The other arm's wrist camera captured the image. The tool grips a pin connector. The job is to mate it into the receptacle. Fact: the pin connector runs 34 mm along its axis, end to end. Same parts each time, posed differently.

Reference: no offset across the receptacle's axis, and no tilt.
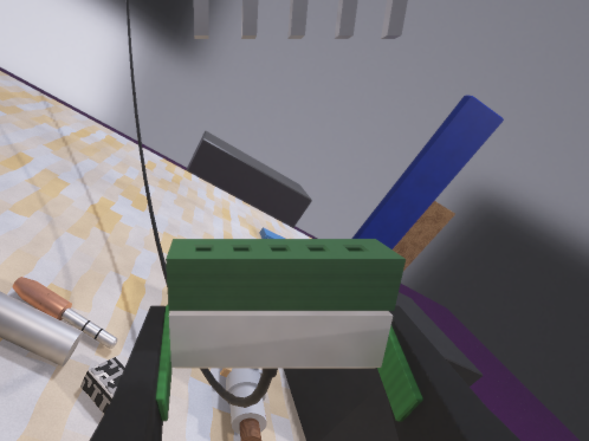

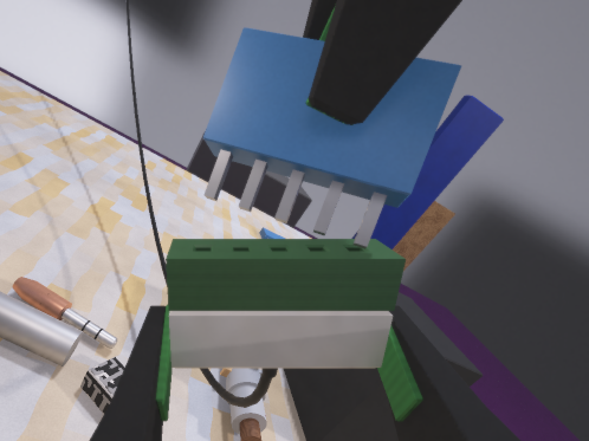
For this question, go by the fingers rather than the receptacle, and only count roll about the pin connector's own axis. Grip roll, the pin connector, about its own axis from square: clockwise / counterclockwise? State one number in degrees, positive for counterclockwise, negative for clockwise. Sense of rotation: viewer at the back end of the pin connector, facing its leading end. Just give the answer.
-24
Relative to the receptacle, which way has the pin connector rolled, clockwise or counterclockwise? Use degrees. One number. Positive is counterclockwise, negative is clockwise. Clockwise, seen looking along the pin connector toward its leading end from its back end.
-20
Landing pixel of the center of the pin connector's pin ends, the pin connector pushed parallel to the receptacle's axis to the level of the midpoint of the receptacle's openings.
x=278, y=247

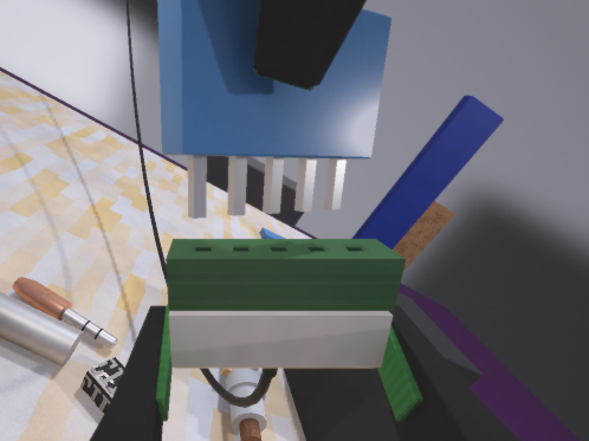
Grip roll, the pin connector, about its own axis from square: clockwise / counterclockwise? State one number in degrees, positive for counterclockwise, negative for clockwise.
32
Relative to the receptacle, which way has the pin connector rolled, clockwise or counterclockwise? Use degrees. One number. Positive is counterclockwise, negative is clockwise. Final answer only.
28
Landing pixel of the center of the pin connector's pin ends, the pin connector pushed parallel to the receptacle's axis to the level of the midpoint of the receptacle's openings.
x=268, y=251

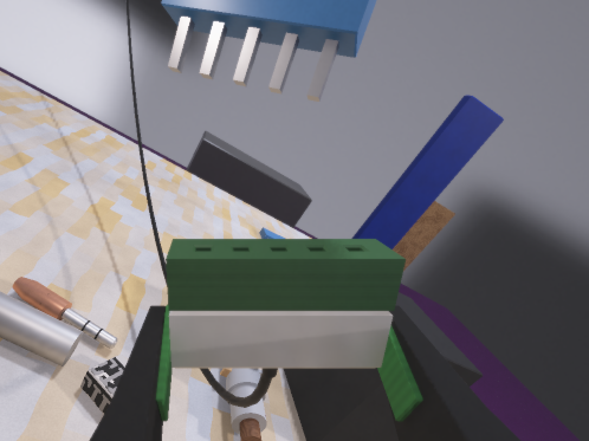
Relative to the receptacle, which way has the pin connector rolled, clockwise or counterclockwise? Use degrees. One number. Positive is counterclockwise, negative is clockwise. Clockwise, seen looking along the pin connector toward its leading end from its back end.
-23
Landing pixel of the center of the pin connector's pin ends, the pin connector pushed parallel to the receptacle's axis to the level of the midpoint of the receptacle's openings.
x=235, y=230
